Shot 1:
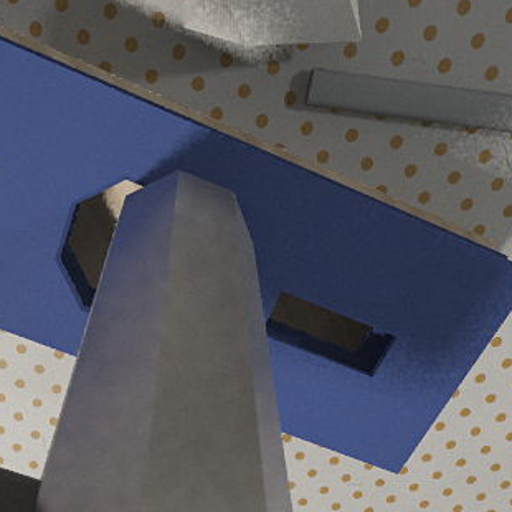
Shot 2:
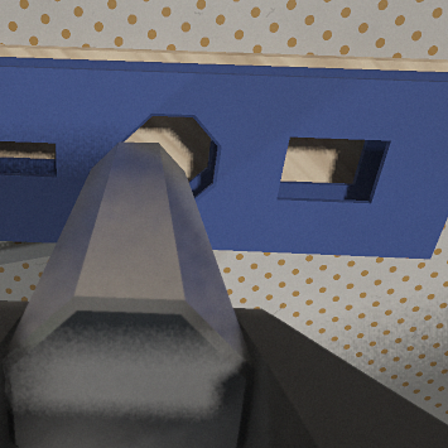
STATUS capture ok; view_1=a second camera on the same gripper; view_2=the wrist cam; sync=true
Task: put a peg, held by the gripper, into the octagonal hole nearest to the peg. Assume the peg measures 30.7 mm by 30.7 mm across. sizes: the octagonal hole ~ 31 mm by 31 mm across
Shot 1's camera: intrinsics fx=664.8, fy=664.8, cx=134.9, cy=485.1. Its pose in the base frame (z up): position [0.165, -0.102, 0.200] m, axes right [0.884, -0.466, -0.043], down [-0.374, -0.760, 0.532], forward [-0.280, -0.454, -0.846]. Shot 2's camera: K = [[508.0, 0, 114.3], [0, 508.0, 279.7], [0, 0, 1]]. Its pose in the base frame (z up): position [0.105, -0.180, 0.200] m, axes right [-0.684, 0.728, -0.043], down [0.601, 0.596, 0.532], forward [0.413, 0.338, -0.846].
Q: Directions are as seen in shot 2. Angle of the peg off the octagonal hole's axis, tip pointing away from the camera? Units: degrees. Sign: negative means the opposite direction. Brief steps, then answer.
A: Tip at (137, 188)
50 mm back along its center line: (134, 237)
If it were straight, that would be at (136, 264)
The difference has a component of 25.8 px towards the camera
At about 3.54 px/mm, that's 25.8 / 3.54 = 7.3 mm
Its back end leans asin(7.3 / 50) = 8° that way, so its tip points away from the camera
Final answer: 8
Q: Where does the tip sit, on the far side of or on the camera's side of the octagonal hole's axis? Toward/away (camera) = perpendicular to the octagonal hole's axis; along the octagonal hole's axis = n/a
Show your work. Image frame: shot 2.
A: Shot 2: tip at (137, 188), octagonal hole at (168, 164)
Shot 1: tip at (180, 244), octagonal hole at (128, 256)
Let g be the gap along the axis, d the offset away from shot 2's camera, and s the offset to the right in shot 2
s ≈ -10.9 mm
In shot 2 it looks 6.0 mm out along the axis: 0.34 g + 0.94 d + 0.09 s = 6.0
In shot 1 it looks -5.2 mm out along the axis: 0.23 g - 0.97 d - 0.02 s = -5.2
Solving: g = 3.1 mm, d = 6.3 mm
Final answer: far side
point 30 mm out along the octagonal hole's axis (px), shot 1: (121, 292)
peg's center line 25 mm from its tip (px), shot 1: (176, 290)
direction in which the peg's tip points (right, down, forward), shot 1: [0.08, -0.64, 0.76]
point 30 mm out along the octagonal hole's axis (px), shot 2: (173, 201)
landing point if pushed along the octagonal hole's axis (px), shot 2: (137, 185)
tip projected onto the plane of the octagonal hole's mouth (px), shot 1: (180, 241)
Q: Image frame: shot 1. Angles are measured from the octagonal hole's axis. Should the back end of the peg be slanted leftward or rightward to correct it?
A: It should be slanted rightward.
